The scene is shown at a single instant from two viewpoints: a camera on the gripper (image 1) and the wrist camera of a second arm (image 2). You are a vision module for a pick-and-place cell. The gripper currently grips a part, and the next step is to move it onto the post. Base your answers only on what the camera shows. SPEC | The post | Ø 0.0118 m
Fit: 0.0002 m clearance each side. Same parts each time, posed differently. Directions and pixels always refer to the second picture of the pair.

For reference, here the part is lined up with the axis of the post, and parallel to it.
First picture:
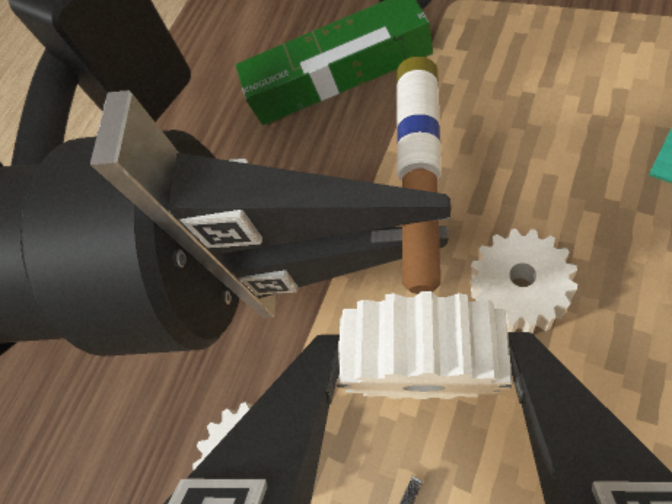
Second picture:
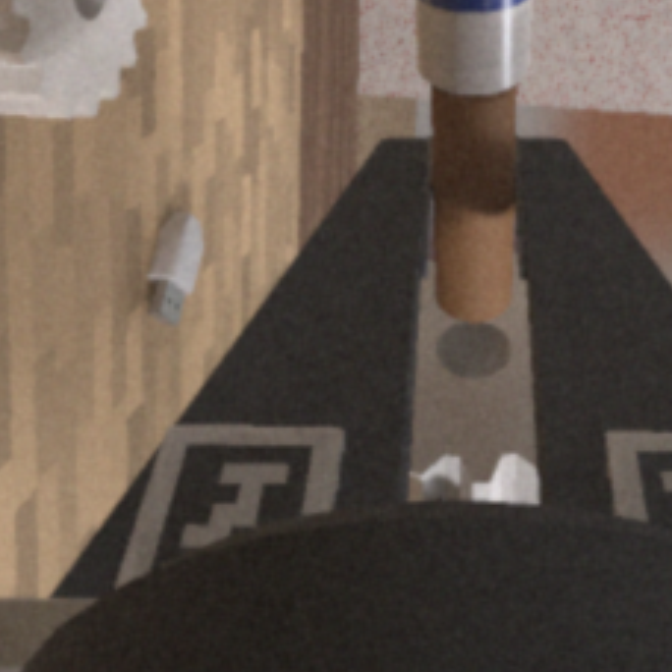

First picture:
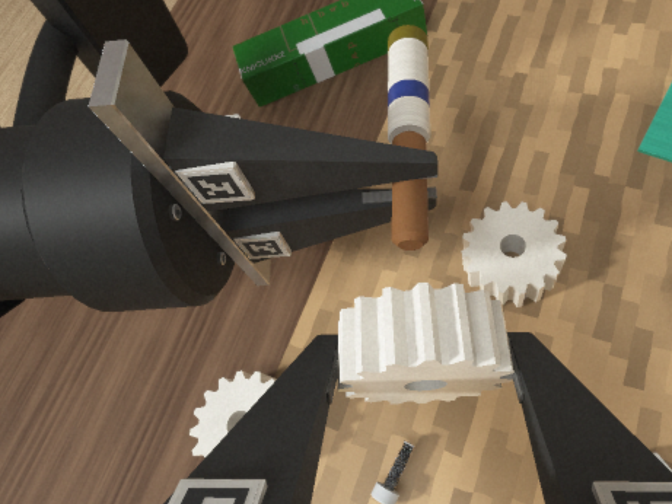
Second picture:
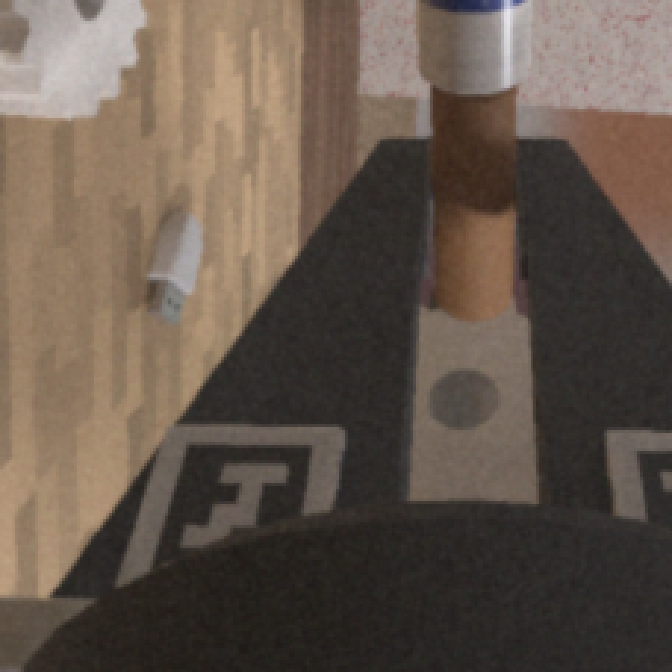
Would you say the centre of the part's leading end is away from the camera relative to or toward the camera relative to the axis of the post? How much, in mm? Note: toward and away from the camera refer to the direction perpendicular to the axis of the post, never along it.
away, 3 mm

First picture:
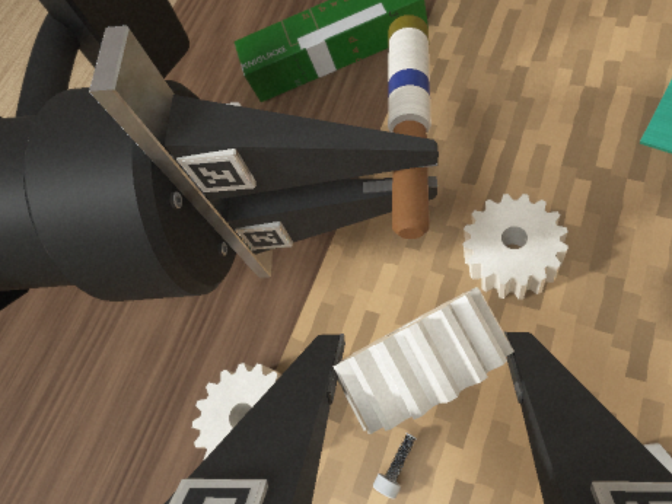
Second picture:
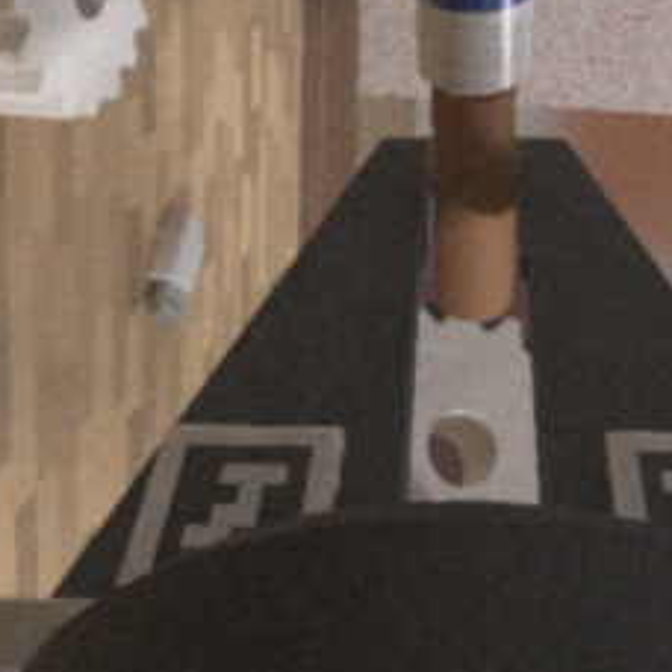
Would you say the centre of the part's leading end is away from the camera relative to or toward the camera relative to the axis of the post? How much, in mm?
toward, 2 mm

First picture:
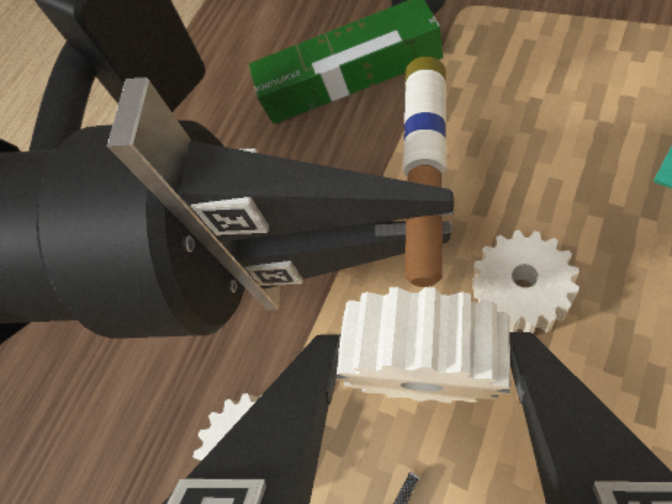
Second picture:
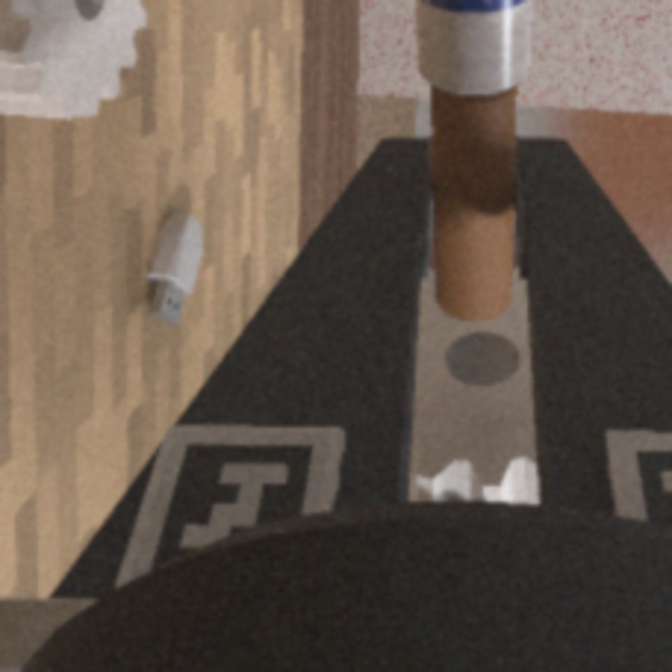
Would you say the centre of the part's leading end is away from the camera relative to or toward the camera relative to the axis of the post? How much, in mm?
away, 1 mm

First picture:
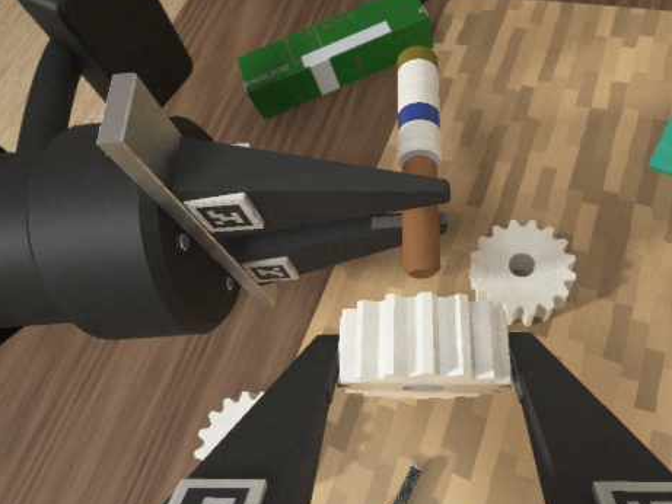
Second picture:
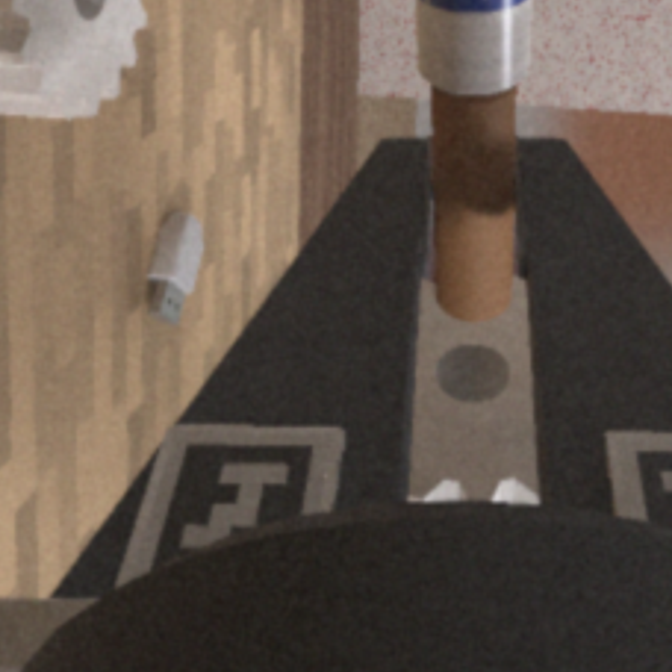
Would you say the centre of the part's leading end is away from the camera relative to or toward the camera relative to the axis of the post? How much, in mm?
0 mm
